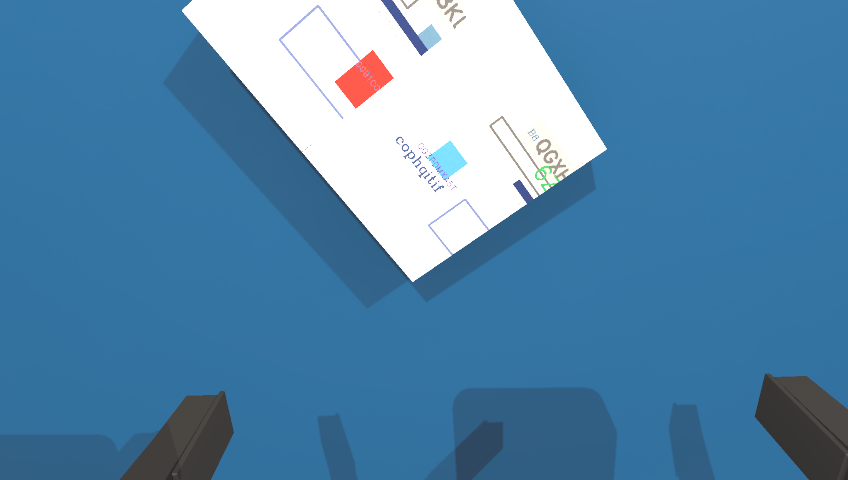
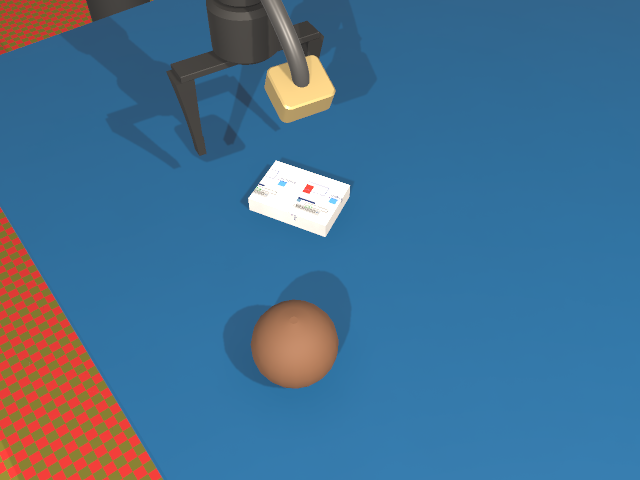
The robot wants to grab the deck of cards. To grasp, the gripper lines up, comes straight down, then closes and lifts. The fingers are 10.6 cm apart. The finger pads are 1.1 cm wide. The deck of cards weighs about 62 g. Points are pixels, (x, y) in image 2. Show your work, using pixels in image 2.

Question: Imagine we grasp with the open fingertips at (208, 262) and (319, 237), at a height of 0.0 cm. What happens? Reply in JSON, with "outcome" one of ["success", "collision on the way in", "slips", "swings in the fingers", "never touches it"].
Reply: Way in: a finger hits the deck of cards at (318, 222).
Answer: {"outcome": "collision on the way in"}
